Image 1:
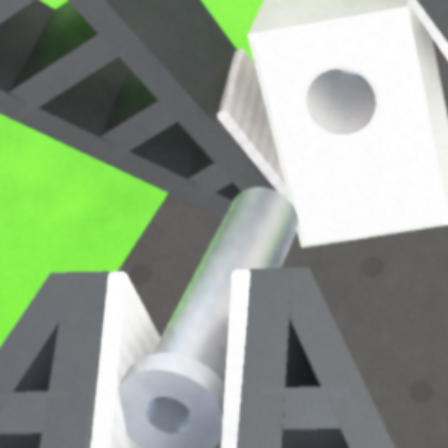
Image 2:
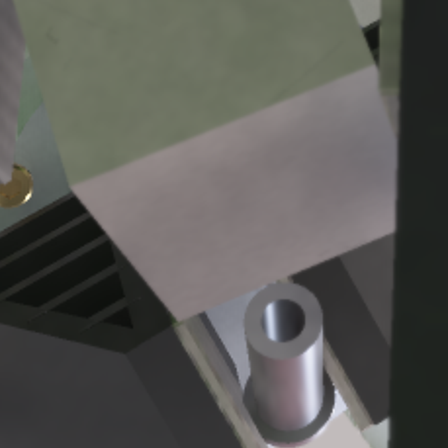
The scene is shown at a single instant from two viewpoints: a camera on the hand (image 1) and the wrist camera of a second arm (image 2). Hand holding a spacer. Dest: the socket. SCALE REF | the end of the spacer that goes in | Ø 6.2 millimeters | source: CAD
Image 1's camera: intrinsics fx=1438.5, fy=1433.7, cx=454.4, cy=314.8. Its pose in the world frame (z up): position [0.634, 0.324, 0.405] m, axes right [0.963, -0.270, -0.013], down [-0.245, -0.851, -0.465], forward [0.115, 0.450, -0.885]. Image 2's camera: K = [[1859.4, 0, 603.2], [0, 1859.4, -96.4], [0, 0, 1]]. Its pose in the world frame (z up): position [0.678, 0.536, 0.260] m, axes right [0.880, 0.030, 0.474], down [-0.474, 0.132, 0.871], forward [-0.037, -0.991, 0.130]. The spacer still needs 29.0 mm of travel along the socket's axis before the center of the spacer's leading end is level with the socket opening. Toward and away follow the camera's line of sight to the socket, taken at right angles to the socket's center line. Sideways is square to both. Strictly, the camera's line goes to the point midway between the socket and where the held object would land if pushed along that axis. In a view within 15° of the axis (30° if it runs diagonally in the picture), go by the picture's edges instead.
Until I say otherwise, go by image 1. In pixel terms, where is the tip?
[264, 217]

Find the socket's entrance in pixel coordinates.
[340, 104]

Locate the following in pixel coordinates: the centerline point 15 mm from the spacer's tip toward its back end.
[218, 313]

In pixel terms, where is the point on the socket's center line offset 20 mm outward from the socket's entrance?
[322, 176]

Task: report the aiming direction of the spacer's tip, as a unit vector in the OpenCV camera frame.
[0.14, -0.57, 0.81]

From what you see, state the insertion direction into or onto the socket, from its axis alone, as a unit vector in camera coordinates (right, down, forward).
[0.01, -0.47, 0.88]

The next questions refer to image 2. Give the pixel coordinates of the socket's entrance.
[257, 156]

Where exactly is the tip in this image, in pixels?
[283, 320]

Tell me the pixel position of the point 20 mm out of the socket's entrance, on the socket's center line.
[311, 255]

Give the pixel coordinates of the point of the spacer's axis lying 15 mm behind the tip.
[286, 367]

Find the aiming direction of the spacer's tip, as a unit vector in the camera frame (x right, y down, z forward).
[0.13, -0.46, -0.88]

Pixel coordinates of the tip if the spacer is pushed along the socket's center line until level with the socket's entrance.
[199, 189]

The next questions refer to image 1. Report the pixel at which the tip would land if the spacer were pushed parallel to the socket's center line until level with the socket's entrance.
[299, 105]

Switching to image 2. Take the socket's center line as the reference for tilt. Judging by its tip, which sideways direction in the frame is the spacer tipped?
Right

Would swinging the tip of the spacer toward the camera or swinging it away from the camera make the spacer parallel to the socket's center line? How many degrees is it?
7° away

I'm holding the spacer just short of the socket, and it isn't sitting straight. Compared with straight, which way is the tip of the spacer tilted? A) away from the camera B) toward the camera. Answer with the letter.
B
